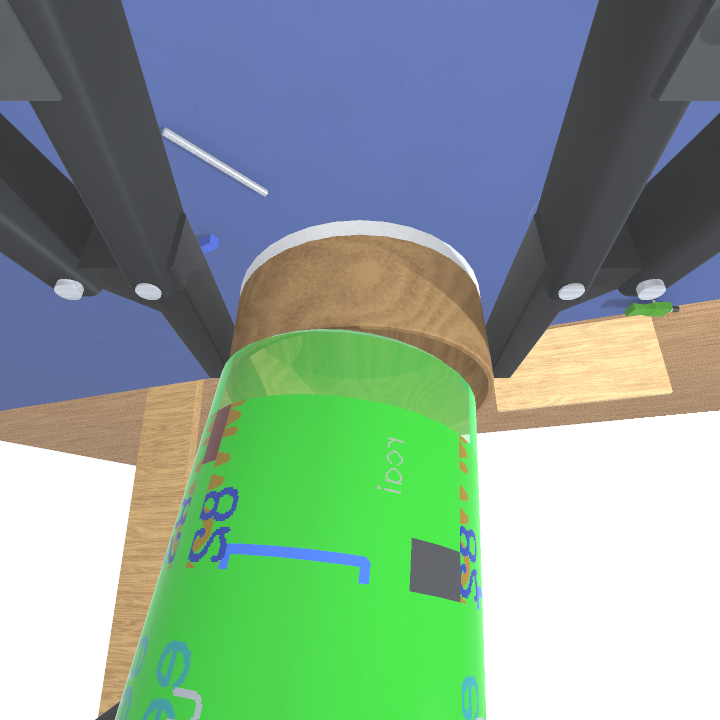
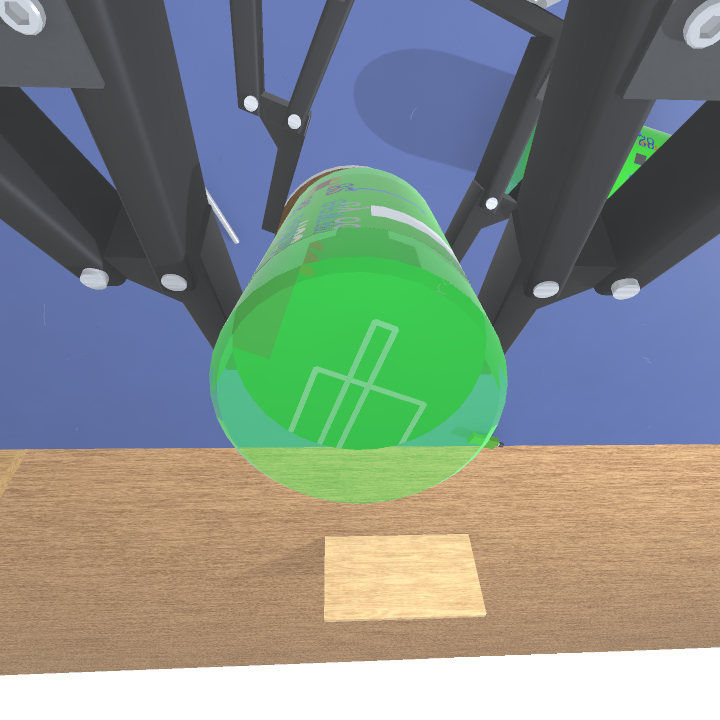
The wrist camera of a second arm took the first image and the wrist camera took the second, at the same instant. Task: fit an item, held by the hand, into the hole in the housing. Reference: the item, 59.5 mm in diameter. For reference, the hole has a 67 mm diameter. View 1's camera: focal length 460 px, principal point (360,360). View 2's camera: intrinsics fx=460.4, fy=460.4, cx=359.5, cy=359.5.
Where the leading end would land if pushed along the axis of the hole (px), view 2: (359,244)
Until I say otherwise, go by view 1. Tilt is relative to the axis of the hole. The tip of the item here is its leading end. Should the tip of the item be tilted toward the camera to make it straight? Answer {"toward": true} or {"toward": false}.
{"toward": true}
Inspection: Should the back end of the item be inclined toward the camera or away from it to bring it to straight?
The back end should be inclined 1.6° away from the camera.
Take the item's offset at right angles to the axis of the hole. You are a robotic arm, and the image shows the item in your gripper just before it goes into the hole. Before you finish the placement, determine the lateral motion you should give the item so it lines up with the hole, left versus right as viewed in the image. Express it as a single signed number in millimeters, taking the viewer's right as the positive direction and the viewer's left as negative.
+3 mm
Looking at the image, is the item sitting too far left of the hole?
Yes
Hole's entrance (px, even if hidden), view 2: (356,271)
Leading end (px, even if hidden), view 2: (360,249)
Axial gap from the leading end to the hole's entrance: 5 mm
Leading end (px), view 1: (348,397)
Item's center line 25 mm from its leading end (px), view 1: (334,502)
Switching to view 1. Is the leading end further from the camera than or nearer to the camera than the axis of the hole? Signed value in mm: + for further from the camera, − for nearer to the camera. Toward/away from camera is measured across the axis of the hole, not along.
-11
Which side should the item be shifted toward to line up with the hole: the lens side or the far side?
the far side
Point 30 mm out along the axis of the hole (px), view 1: (360,515)
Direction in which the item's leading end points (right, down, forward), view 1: [0.10, -0.84, 0.53]
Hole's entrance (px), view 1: (360,399)
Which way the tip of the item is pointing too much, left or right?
It points too much to the right.
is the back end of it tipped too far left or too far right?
left
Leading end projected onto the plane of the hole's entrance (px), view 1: (348,379)
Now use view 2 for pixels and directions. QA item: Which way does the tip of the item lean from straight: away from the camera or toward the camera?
The tip leans 4.6° away from the camera.
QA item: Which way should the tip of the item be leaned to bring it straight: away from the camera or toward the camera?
The tip should be leaned 4.6° toward the camera.
